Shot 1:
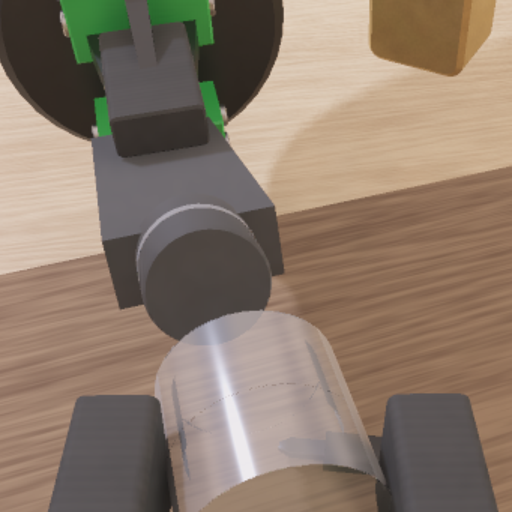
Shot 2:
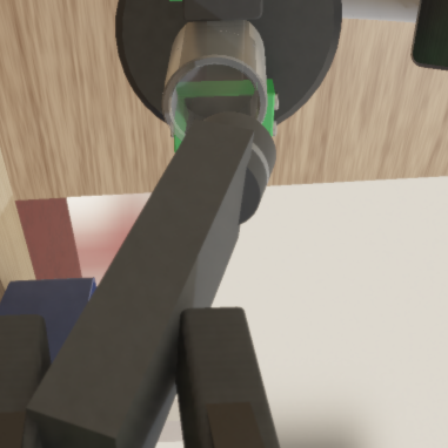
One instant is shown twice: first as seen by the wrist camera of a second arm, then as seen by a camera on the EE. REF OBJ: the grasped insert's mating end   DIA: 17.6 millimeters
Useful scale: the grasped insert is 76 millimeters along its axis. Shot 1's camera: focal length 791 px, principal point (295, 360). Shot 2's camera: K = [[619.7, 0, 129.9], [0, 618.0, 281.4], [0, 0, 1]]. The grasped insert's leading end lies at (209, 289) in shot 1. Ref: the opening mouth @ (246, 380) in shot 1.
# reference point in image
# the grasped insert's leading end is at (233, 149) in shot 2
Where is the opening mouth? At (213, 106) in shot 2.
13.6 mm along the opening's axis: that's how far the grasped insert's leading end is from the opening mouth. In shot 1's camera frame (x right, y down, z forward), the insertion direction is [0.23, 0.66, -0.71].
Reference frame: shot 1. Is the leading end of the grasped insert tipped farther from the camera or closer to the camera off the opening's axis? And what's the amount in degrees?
14 degrees closer

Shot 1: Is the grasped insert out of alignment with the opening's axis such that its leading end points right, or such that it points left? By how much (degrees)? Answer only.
3 degrees right

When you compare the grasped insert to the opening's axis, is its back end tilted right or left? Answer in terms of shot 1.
left

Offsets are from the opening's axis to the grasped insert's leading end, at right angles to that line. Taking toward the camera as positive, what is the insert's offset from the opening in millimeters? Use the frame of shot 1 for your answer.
4.8 mm

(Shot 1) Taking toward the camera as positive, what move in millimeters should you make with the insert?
-4.8 mm

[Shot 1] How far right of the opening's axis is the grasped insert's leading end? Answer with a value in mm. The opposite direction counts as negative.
-1.6

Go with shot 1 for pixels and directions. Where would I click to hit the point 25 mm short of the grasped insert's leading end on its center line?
(185, 229)

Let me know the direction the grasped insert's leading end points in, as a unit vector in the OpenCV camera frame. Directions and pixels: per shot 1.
[0.24, 0.46, -0.85]

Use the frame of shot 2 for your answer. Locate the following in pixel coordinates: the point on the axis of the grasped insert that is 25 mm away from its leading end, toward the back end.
(198, 224)

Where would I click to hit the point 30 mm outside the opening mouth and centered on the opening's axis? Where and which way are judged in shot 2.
(208, 186)

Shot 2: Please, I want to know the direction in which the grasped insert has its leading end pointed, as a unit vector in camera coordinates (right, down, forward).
[0.36, -0.67, 0.64]

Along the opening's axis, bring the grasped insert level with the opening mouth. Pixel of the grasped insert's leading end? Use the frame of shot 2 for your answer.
(234, 115)

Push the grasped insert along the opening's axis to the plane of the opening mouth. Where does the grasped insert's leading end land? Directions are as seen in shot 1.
(226, 356)
